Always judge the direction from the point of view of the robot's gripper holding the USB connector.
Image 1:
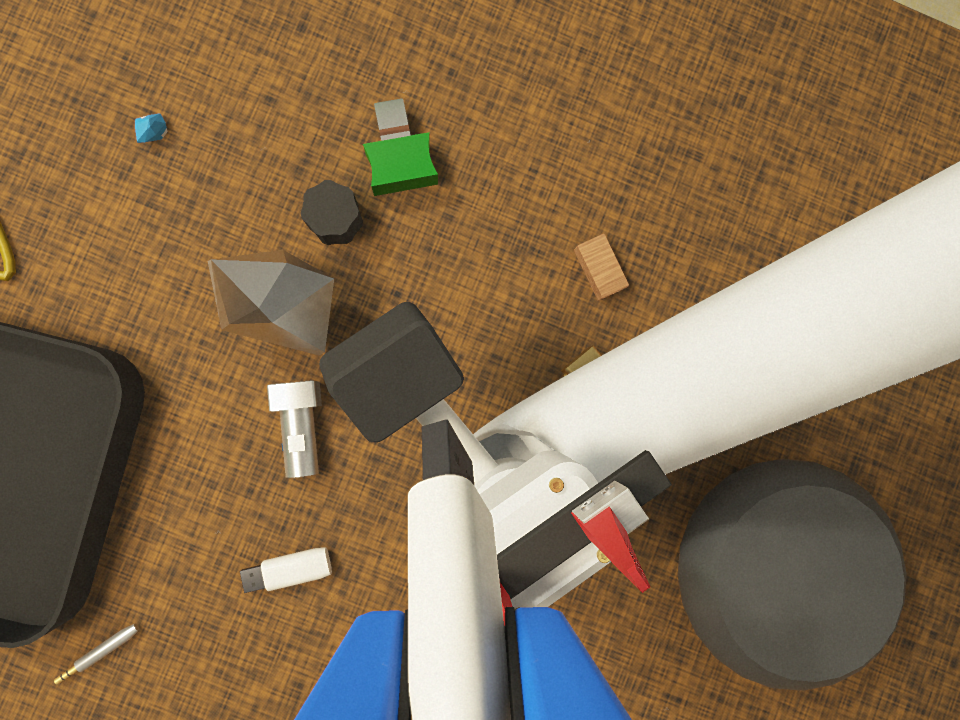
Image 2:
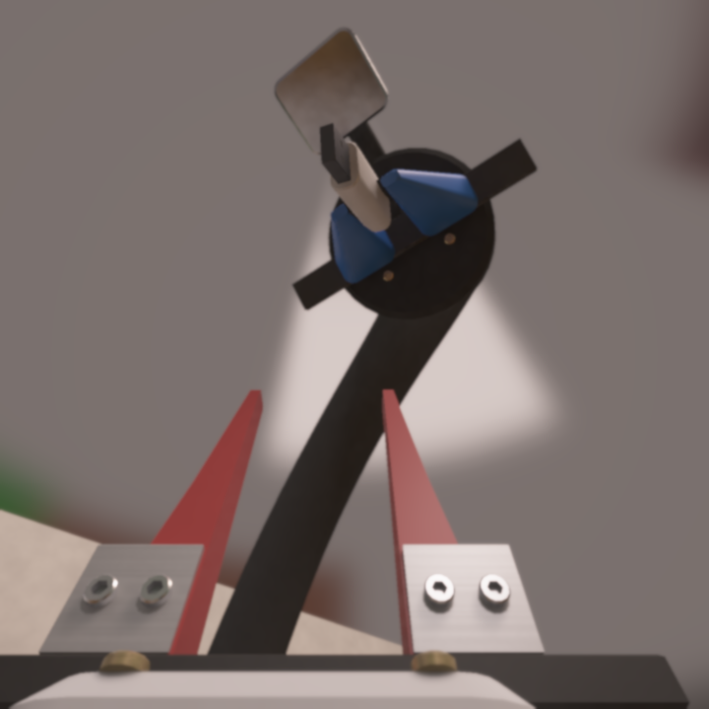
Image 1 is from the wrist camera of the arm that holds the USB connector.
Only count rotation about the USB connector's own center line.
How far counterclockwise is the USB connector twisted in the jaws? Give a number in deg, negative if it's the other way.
20

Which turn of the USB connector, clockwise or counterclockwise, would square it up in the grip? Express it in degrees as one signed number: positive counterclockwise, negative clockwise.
-20

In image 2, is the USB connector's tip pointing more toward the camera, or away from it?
toward

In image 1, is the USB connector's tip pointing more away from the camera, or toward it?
away
